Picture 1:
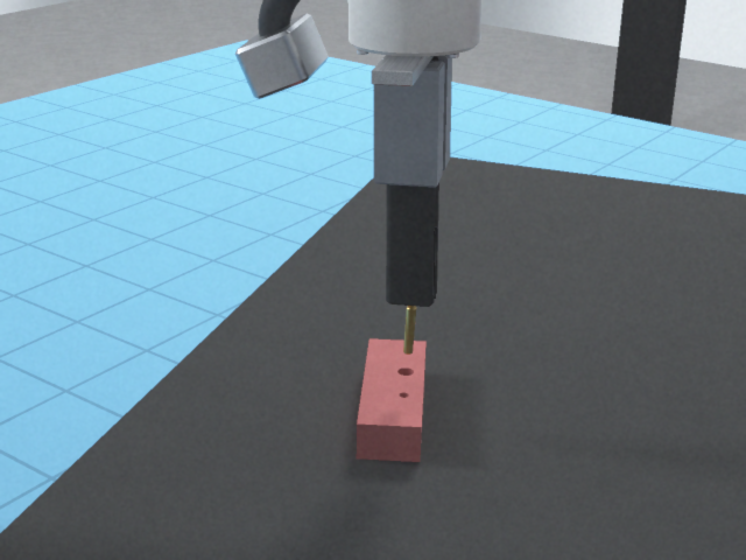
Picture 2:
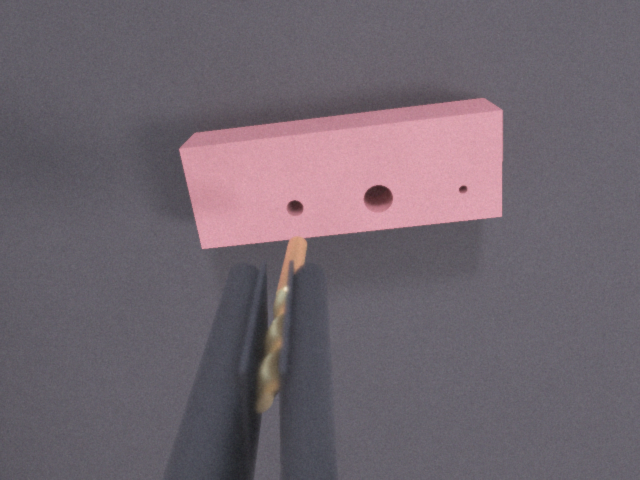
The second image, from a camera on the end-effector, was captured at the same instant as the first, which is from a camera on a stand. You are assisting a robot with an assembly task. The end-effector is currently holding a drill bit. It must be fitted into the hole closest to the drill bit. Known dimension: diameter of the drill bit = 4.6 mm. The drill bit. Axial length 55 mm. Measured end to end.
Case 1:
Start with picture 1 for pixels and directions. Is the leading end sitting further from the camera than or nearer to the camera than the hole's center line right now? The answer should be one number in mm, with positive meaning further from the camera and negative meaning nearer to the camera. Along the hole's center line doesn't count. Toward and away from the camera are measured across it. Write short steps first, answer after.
Picture 1: leading end at x=407, y=352, hole at x=403, y=395
Picture 2: leading end at x=297, y=243, hole at x=295, y=208
Let g be the gap along the axis, d the offset away from picture 1's camera, and s the offset to the right in picture 1
s ≈ 1.2 mm
In picture 1 it looks 20.2 mm out along the axis: 0.87 g + 0.5 d = 20.2
In picture 2 it looks 2.1 mm across the axis (right is positive): 0.95 d + 0.3 s = 2.1
Solving: g = 22.2 mm, d = 1.8 mm
So: 1.8

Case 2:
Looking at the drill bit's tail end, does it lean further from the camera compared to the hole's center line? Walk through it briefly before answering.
If it were straight, the drill bit would be seen about 62° from end-on
It's seen about 59° from end-on
Its tail end leans 62 - 59 = 3° nearer to the camera, so its leading end points further from the camera
So: no
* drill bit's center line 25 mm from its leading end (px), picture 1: x=411, y=306
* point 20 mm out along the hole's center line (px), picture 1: x=405, y=358
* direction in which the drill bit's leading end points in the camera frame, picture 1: [-0.06, 0.89, 0.46]
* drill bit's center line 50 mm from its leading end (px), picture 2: x=269, y=379
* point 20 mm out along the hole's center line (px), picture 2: x=290, y=236
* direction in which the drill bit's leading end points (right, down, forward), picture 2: [0.06, -0.44, 0.89]
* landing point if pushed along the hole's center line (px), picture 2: x=301, y=211
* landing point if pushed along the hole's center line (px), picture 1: x=406, y=393

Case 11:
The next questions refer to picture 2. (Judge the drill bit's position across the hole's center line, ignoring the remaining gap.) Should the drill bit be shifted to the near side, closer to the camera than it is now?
Yes

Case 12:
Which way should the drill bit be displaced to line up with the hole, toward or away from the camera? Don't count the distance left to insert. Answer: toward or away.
toward

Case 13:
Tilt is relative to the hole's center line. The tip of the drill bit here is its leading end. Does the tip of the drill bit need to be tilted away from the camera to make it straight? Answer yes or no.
yes

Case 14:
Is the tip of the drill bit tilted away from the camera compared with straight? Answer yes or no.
no
